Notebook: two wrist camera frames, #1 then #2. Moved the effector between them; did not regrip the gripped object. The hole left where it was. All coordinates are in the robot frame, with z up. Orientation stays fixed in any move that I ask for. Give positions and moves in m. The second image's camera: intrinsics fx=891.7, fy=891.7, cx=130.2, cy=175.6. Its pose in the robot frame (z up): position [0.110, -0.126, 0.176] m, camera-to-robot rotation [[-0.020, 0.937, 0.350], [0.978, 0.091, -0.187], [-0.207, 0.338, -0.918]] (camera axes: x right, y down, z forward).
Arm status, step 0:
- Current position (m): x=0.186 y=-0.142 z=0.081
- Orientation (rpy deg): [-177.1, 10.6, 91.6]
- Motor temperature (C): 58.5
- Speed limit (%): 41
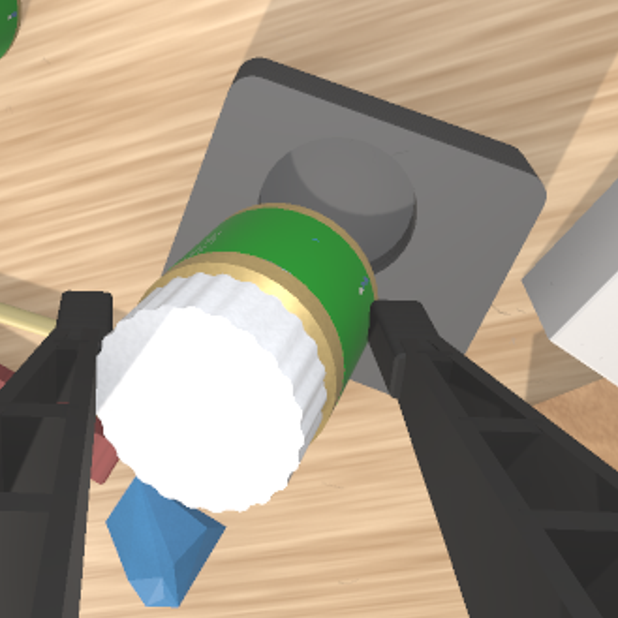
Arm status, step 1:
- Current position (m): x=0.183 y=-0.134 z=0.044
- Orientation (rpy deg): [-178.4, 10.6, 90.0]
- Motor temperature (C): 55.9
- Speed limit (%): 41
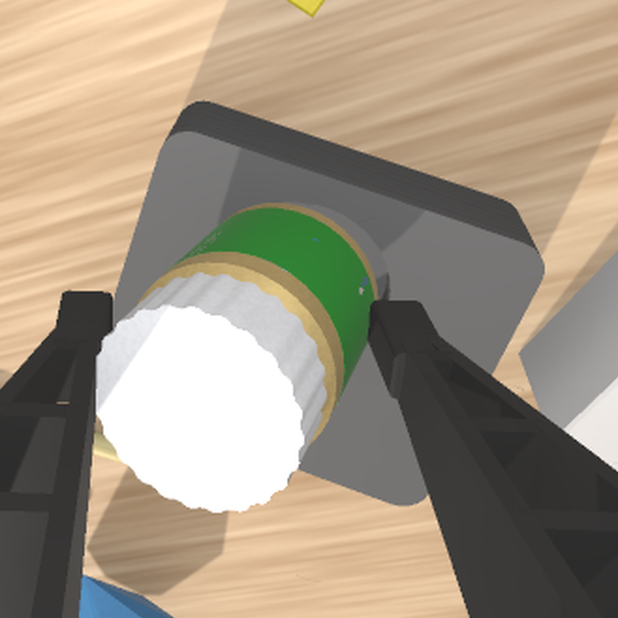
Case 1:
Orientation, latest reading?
[-178.4, 10.6, 90.0]

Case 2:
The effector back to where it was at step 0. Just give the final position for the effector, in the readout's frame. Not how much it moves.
x=0.186 y=-0.142 z=0.081

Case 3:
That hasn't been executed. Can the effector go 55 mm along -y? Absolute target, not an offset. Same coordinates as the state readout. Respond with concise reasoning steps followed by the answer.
Now at x=0.183 y=-0.134 z=0.044
Move by x=0.000 y=-0.055 z=0.000
x: 0.183 + 0.000 = 0.183
y: -0.134 - 0.055 = -0.189
z: 0.044 + 0.000 = 0.044
Answer: x=0.183 y=-0.189 z=0.044
